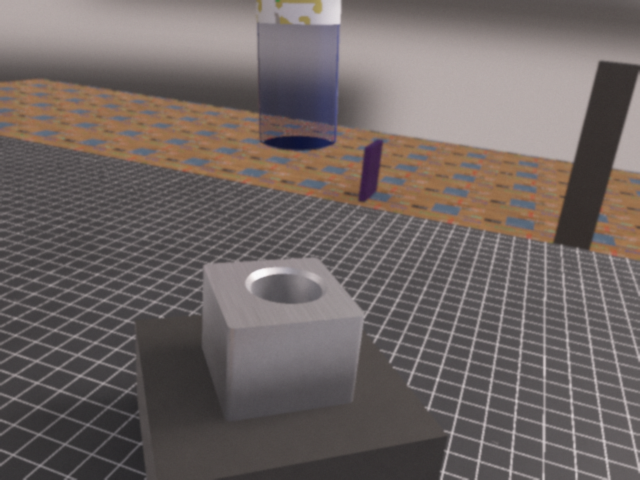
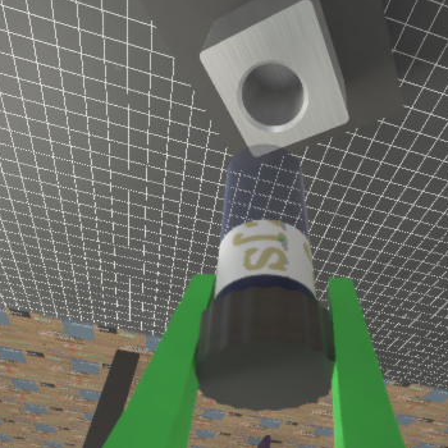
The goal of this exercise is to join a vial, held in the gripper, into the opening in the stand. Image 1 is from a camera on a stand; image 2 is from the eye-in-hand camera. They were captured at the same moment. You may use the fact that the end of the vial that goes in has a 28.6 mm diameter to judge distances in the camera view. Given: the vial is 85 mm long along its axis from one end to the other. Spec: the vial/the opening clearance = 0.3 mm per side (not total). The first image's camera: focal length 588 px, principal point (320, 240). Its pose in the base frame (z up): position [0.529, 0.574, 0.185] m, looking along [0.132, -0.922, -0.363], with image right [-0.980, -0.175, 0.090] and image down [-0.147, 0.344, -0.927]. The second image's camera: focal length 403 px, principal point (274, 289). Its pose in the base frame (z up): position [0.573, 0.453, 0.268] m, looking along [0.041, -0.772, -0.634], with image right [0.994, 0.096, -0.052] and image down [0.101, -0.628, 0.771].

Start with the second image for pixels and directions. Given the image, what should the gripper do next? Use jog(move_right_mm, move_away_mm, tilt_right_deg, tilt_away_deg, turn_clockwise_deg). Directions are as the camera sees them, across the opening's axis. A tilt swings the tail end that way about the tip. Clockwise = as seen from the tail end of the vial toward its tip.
jog(-0.5, -2.7, -4, 1, 0)
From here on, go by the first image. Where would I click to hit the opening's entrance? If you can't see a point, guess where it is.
(286, 284)
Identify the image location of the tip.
(298, 142)
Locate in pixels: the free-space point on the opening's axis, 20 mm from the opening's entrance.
(290, 238)
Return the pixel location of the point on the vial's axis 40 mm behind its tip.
(298, 28)
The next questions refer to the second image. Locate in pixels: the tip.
(264, 177)
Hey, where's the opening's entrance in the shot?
(272, 98)
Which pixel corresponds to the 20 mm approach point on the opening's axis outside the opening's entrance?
(270, 120)
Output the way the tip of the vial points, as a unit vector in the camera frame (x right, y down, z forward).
[-0.02, -0.76, 0.65]
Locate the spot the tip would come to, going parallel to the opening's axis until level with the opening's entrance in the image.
(273, 104)
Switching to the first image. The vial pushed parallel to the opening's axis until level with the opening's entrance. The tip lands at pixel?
(287, 281)
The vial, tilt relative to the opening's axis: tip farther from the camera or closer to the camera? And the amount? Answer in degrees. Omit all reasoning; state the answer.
0 degrees
